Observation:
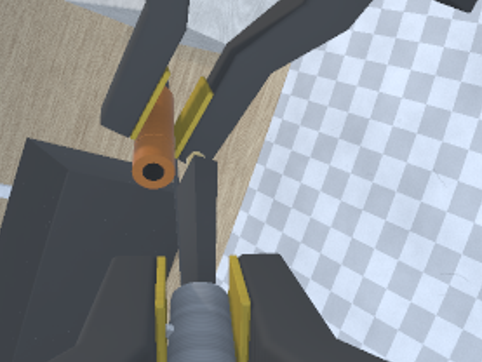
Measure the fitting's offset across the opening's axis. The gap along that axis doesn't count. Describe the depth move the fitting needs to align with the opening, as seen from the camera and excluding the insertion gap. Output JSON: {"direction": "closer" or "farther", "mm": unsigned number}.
{"direction": "farther", "mm": 4.4}
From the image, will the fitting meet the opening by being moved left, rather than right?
Yes
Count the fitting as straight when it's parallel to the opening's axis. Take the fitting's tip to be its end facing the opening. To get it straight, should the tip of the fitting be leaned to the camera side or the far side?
Lean it 3° to the far side.
